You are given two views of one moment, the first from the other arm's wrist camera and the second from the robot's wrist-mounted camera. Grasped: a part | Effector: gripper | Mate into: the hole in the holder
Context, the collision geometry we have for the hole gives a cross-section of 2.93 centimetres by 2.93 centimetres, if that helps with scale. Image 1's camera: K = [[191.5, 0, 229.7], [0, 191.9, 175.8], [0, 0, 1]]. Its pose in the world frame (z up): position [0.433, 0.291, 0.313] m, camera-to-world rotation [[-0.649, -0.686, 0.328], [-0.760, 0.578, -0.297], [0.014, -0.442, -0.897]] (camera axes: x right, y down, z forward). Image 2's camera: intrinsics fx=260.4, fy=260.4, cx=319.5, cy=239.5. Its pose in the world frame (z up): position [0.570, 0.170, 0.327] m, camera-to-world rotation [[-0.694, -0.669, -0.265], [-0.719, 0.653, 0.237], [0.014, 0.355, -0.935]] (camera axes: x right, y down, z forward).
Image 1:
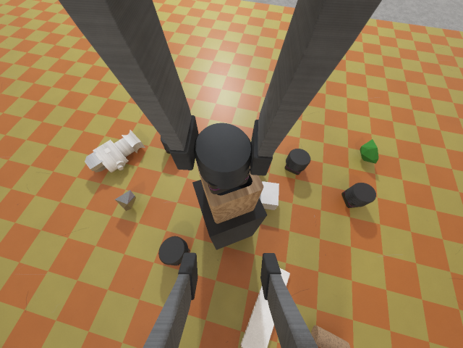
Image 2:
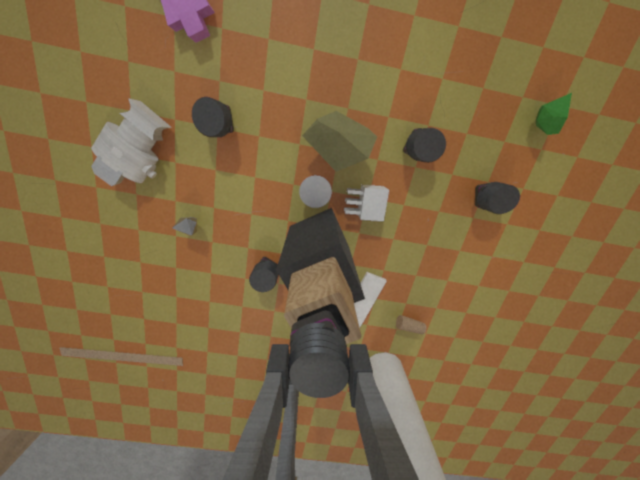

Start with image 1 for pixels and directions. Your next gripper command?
Move the part 4 mm to the right and 1 mm further from the camera. Then slide it straight in.
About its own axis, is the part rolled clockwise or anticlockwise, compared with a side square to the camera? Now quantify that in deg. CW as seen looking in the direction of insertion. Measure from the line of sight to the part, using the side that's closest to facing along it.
20° anticlockwise
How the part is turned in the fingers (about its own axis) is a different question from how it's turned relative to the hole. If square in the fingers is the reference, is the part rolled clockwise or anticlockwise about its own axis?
anticlockwise
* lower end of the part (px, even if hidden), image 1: (223, 172)
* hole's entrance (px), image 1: (228, 173)
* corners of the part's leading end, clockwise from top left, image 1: (200, 163), (233, 152), (248, 182), (212, 195)
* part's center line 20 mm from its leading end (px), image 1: (223, 159)
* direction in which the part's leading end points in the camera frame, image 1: [-0.02, 0.43, 0.90]
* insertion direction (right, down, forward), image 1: [-0.01, 0.44, 0.90]
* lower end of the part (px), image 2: (318, 331)
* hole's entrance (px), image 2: (323, 326)
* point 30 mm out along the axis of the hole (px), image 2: (325, 361)
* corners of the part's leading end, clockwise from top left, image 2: (290, 324), (328, 308), (345, 338), (309, 352)
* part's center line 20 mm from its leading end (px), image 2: (318, 355)
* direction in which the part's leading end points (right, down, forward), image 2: [-0.02, -0.37, 0.93]
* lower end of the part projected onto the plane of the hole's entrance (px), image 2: (318, 327)
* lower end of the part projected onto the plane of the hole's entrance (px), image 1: (224, 175)
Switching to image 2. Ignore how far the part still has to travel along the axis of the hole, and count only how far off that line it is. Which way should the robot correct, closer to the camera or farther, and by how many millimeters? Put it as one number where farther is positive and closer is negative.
-1 mm
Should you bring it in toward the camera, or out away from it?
In toward the camera
